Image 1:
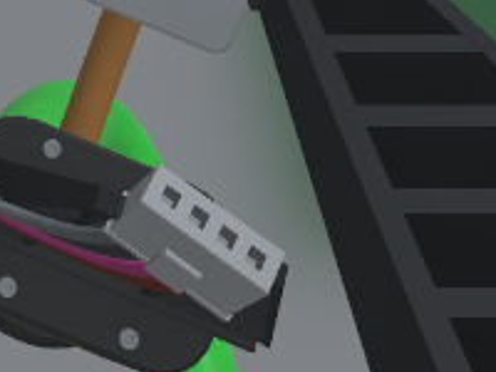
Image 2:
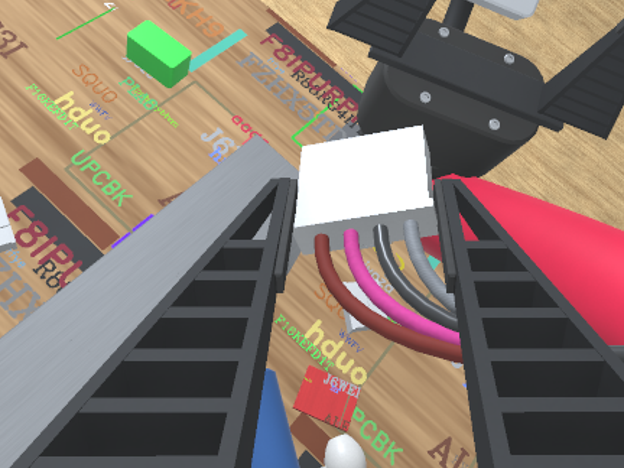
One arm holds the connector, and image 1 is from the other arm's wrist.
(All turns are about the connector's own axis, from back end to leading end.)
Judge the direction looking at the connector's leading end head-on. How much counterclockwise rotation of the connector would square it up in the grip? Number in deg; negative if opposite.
14

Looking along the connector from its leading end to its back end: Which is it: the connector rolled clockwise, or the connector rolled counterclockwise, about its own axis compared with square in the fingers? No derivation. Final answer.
Clockwise

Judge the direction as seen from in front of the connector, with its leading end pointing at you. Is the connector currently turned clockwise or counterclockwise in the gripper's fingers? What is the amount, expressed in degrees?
14° clockwise

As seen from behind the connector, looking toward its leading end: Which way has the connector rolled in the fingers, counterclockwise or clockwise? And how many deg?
14° counterclockwise
